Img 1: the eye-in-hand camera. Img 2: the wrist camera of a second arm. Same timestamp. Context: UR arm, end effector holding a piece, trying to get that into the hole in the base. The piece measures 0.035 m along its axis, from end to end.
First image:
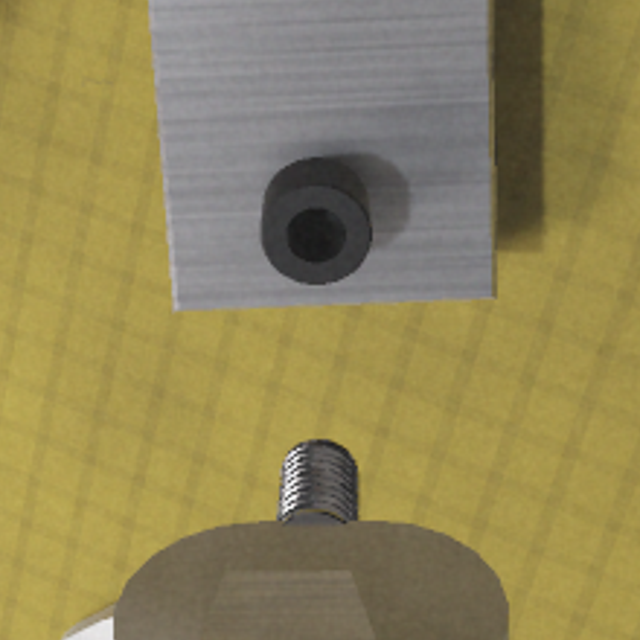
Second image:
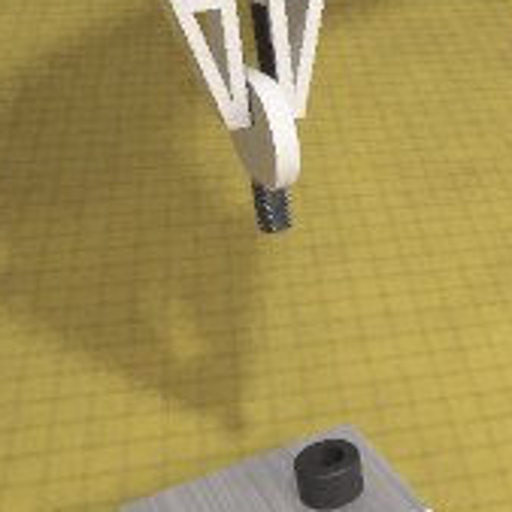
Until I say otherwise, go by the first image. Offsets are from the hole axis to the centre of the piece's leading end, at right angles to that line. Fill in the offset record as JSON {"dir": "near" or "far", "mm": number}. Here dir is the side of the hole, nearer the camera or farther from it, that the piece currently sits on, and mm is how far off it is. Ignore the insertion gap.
{"dir": "near", "mm": 3}

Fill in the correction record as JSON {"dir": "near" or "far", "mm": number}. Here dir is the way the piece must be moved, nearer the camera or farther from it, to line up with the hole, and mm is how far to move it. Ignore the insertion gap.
{"dir": "far", "mm": 3}
